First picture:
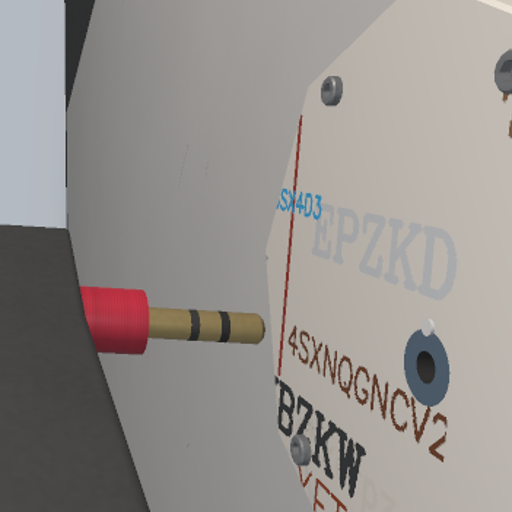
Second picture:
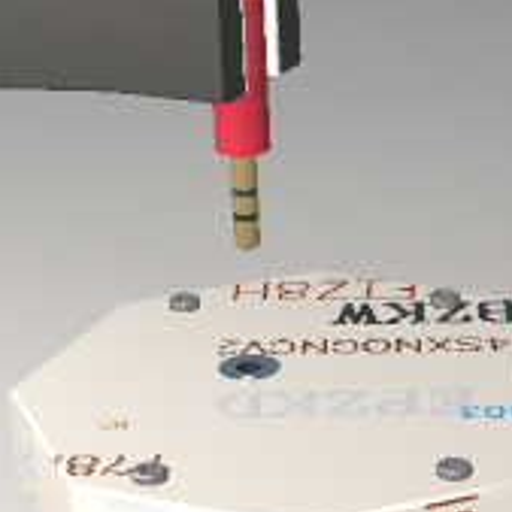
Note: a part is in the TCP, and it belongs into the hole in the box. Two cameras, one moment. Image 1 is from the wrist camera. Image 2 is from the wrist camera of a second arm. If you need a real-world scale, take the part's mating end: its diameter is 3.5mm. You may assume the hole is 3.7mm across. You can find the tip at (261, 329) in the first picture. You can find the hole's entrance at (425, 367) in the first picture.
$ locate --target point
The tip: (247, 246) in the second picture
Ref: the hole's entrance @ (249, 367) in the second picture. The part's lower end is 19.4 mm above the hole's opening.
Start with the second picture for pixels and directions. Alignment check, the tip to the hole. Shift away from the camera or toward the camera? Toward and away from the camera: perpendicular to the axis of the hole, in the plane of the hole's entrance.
away
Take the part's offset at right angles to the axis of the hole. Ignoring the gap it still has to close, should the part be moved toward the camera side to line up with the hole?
No
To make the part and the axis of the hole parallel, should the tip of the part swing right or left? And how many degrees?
0.0°
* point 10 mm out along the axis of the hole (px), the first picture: (341, 362)
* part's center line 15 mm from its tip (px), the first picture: (132, 321)
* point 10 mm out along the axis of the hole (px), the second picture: (246, 301)
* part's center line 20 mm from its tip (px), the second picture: (240, 104)
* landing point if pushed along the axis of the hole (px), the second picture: (253, 376)
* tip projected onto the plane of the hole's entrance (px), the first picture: (424, 338)
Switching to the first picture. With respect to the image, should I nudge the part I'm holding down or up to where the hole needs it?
down
